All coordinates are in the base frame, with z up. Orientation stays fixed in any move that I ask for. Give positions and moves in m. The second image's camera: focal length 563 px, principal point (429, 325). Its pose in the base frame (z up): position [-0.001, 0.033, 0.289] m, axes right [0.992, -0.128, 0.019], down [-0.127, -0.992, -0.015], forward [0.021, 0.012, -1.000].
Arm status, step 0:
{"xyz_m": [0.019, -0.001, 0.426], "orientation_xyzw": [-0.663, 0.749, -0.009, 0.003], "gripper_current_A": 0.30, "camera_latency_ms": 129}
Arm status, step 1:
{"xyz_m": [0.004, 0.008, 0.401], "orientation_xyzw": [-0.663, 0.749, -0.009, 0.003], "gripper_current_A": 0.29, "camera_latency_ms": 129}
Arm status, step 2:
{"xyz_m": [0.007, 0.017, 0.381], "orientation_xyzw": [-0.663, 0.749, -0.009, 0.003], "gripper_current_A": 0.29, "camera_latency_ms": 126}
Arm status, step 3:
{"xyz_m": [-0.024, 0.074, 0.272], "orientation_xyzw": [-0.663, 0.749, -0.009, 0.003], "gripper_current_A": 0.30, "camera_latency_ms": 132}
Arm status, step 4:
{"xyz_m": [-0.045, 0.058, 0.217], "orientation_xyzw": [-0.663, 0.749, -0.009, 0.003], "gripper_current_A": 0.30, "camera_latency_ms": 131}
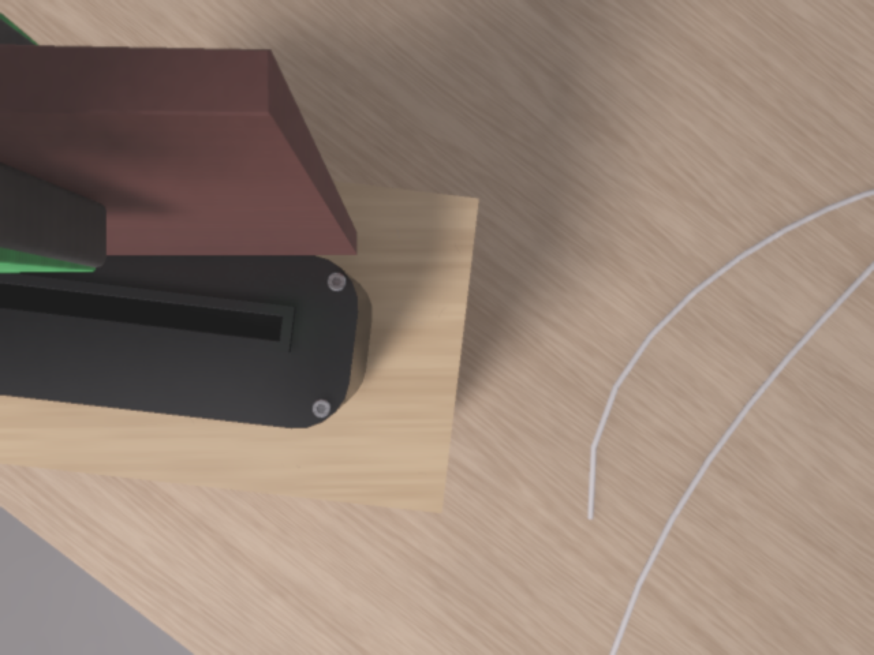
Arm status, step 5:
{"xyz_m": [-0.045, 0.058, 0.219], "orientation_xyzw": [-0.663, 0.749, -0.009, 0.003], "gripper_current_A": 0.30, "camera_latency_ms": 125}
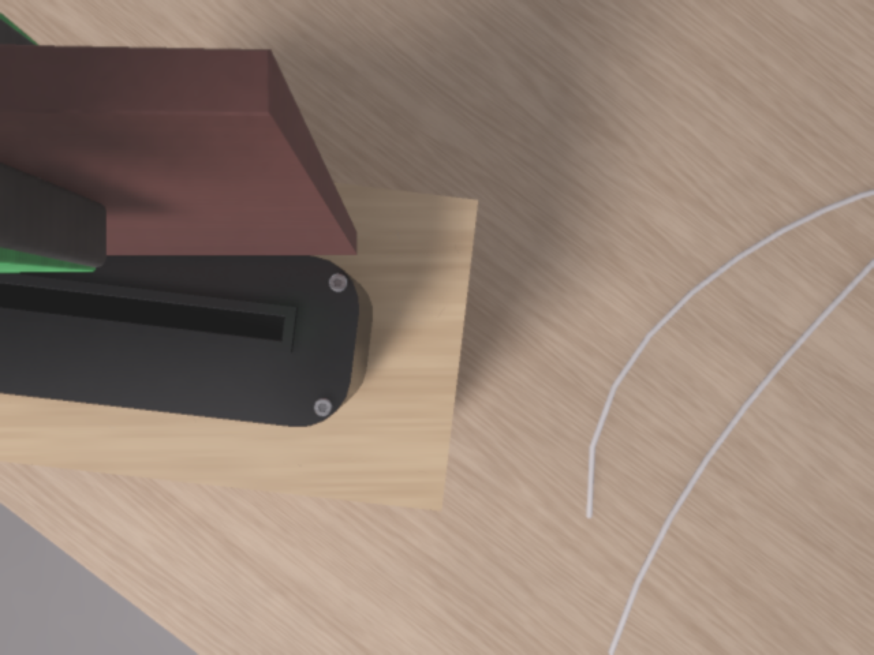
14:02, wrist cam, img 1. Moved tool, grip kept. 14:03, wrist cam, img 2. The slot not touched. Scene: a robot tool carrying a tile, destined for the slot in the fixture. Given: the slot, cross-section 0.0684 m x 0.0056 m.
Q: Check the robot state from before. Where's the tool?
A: [-0.045, 0.058, 0.219]
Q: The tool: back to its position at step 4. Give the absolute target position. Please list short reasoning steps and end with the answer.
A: Now at [-0.045, 0.058, 0.219]
Move by [0.000, 0.000, -0.002]
x: -0.045 + 0.000 = -0.045
y: 0.058 + 0.000 = 0.058
z: 0.219 - 0.002 = 0.217
Answer: [-0.045, 0.058, 0.217]
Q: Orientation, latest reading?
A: [-0.663, 0.749, -0.009, 0.003]
